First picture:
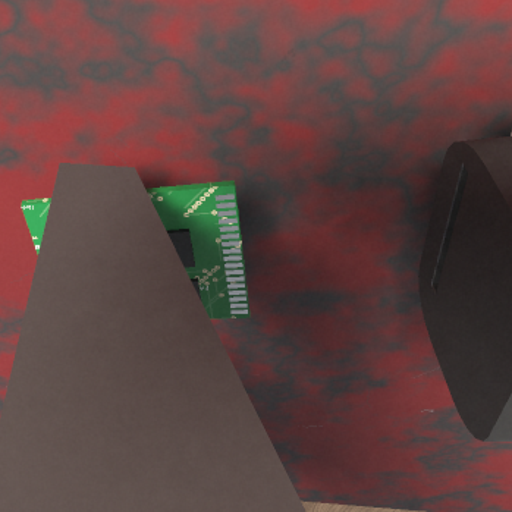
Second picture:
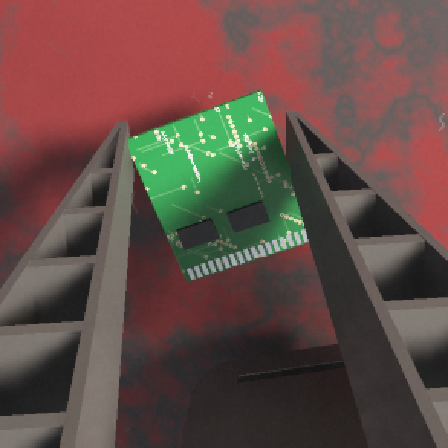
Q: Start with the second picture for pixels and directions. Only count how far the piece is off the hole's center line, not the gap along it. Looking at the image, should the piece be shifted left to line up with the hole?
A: No

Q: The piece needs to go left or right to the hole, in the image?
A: Right

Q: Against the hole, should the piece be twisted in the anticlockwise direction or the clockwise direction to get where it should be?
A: clockwise
